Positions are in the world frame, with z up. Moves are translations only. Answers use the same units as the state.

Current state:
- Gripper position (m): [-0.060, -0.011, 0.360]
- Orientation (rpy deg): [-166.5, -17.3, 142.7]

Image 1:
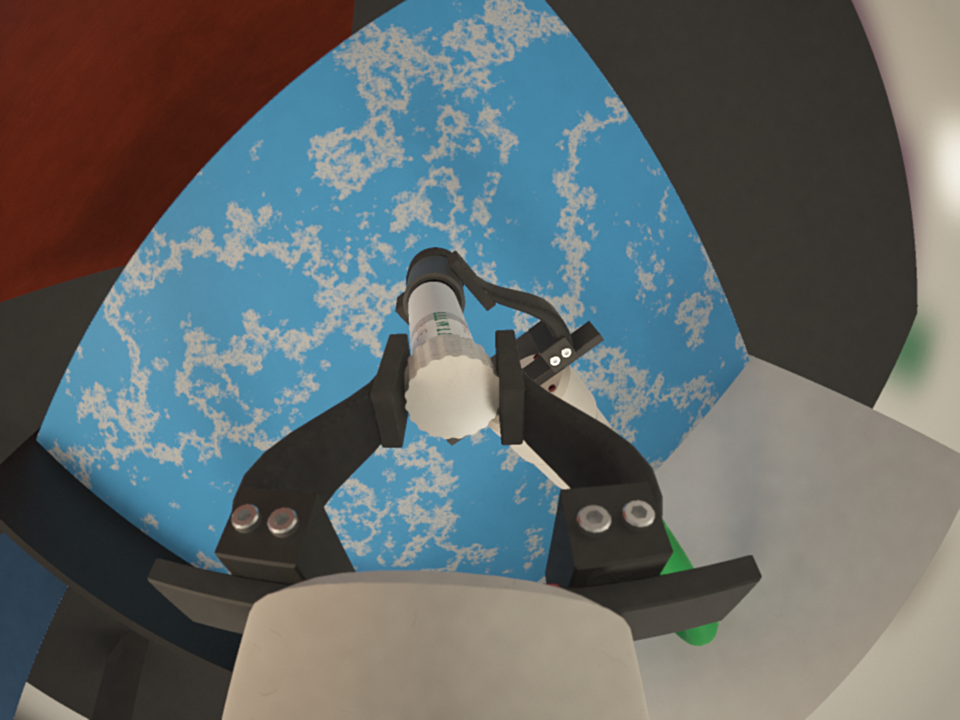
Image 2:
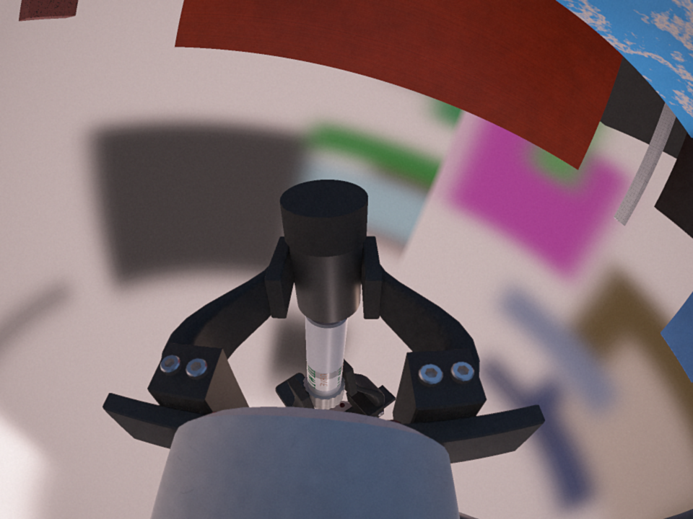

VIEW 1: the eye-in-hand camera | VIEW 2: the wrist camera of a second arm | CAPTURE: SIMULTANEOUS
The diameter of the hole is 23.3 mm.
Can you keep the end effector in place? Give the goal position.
[-0.060, -0.011, 0.360]
